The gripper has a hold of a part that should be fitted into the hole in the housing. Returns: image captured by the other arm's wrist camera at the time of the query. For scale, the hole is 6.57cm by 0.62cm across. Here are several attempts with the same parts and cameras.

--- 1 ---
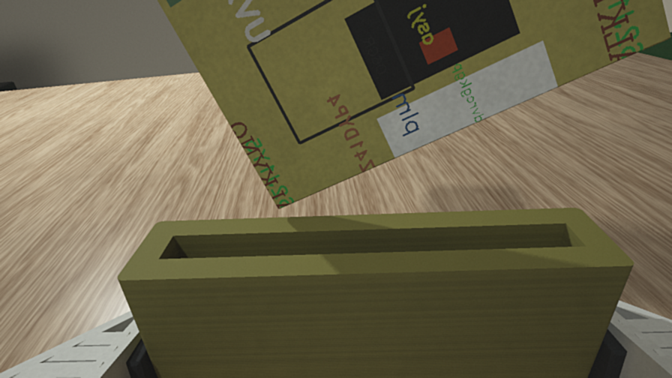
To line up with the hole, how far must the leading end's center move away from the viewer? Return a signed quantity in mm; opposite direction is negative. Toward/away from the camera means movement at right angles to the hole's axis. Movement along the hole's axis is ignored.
-11
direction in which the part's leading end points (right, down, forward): [0.45, 0.85, 0.27]

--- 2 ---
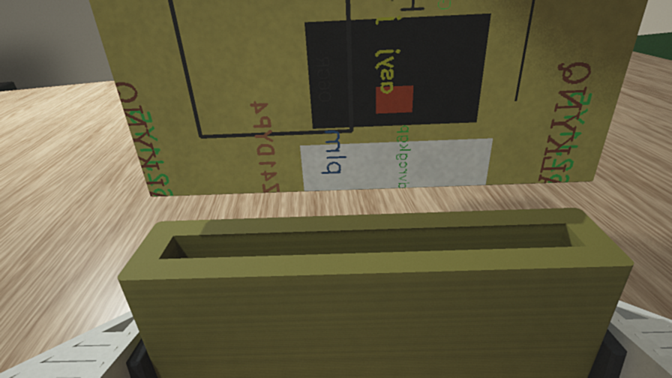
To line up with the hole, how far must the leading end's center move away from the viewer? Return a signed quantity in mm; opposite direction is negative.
0
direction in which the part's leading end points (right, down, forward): [0.04, 0.87, 0.49]

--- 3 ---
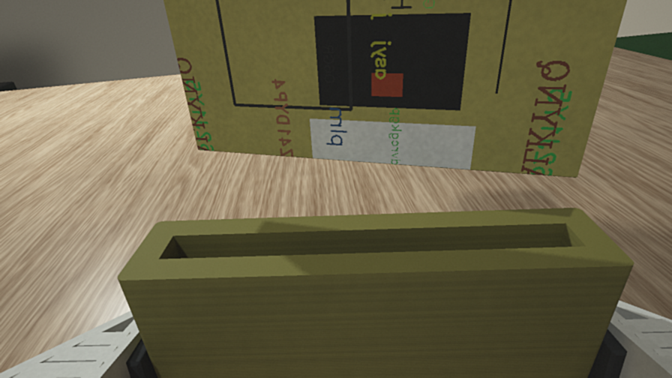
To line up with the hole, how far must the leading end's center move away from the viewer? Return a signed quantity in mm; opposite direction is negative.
-10
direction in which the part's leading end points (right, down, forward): [0.04, 0.87, 0.49]

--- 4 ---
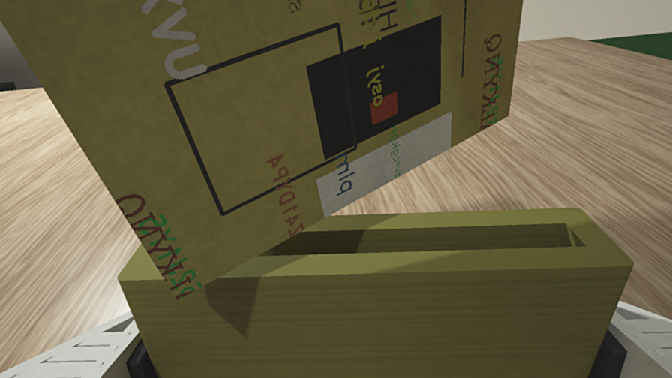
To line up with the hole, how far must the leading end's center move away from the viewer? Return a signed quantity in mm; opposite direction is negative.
-4
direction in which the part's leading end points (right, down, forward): [0.15, 0.78, 0.60]

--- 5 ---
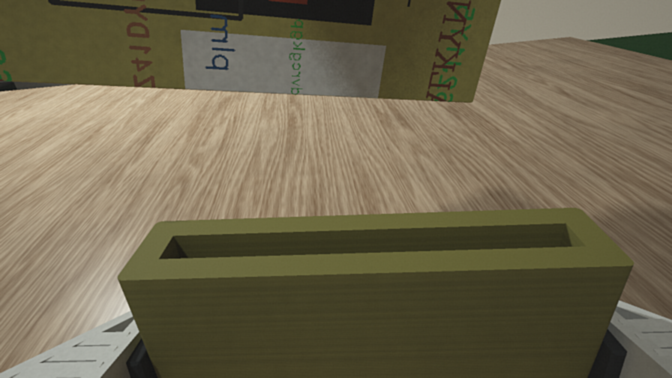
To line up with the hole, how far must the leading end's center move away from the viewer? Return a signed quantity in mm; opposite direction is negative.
-4
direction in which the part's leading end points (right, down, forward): [-0.11, 0.87, 0.49]

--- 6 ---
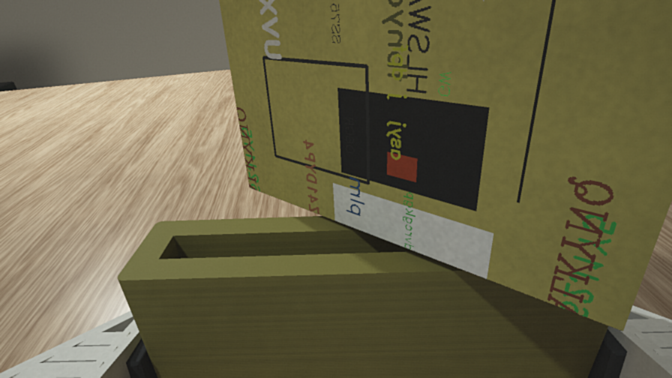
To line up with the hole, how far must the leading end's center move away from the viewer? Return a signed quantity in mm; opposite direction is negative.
0
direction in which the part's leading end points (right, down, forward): [0.05, 0.89, 0.45]

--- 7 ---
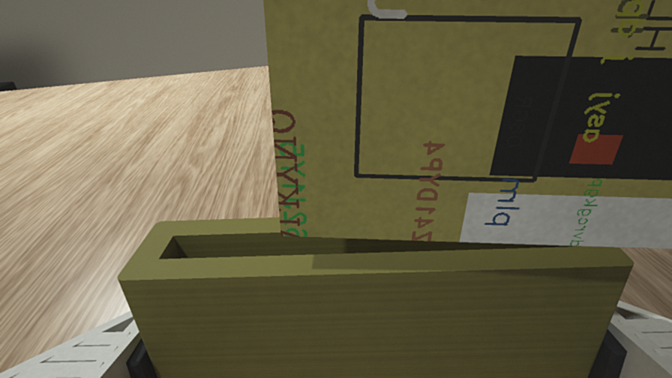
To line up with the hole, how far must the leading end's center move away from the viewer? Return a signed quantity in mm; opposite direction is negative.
4
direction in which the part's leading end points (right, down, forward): [-0.01, 0.87, 0.49]
